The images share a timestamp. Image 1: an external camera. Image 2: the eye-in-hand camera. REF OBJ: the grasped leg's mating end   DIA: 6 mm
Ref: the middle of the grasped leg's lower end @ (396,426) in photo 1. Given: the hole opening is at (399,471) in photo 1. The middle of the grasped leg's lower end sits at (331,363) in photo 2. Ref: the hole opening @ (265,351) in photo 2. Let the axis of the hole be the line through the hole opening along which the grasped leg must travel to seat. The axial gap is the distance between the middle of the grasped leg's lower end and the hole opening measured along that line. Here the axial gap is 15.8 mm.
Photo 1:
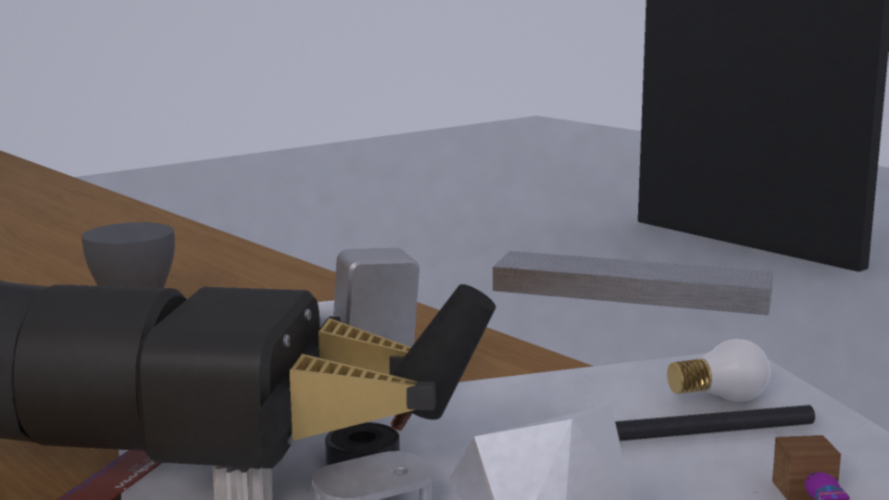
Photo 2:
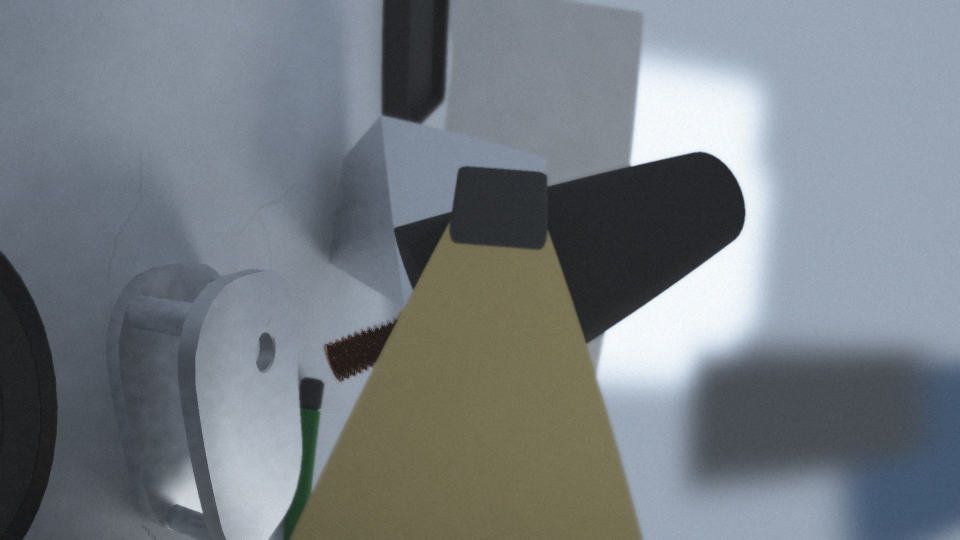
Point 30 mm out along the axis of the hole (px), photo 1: (398,404)
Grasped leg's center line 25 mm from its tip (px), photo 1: (425,380)
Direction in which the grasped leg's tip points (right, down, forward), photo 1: [-0.50, 0.82, 0.28]
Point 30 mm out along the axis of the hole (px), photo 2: (441,374)
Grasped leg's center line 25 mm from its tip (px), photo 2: (495,294)
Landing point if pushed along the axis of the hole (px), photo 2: (235,348)
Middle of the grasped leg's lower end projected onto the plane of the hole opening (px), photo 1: (396,461)
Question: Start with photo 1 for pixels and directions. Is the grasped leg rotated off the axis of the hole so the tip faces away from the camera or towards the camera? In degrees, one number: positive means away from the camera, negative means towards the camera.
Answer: 5.6
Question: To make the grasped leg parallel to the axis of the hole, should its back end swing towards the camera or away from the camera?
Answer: Away
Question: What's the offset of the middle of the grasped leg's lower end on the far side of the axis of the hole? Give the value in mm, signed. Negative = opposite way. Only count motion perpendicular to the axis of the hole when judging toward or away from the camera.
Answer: 10
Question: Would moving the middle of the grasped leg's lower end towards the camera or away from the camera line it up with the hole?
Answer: Towards
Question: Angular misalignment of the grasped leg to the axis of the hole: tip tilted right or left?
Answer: Left
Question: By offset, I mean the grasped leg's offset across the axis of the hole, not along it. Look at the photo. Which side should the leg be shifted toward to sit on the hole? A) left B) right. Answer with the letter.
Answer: B
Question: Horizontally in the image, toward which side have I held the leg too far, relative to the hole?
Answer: The left.
